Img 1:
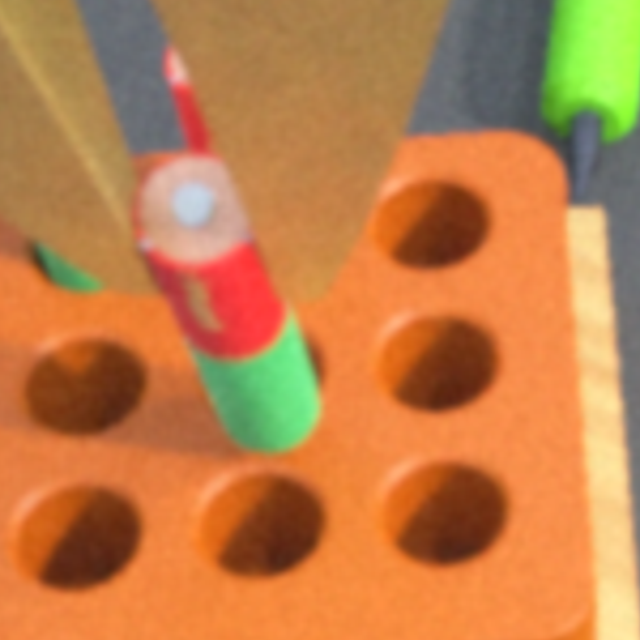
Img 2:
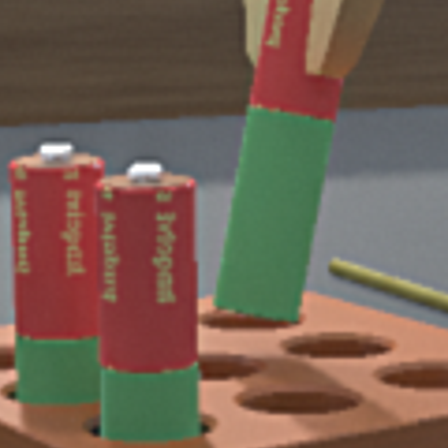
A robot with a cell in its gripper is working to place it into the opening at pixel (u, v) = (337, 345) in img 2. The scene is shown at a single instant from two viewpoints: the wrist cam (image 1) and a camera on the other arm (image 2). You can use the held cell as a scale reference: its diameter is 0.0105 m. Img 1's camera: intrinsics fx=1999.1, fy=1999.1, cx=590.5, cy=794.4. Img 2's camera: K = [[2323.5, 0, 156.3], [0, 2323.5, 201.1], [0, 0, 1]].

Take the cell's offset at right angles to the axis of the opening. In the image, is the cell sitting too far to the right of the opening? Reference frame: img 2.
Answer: No

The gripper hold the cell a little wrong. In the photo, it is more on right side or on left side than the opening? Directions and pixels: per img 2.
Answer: Left side

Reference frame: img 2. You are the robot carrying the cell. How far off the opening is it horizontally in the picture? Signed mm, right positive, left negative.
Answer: -10 mm

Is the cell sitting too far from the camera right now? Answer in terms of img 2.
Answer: No

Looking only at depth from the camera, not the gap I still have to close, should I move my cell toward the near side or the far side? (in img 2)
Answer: Toward the far side.

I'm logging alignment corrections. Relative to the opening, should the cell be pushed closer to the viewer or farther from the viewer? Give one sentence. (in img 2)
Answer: It should be pushed farther from the viewer.

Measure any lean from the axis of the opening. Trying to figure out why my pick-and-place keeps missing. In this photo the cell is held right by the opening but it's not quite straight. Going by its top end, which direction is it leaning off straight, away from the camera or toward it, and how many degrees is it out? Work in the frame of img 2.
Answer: Away from the camera, 9°

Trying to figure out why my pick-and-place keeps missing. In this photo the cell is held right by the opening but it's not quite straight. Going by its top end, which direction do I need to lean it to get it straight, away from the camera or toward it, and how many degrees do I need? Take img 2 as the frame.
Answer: Toward the camera, 9°

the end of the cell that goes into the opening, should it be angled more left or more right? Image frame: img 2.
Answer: right

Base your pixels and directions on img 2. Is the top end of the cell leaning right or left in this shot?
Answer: Right.
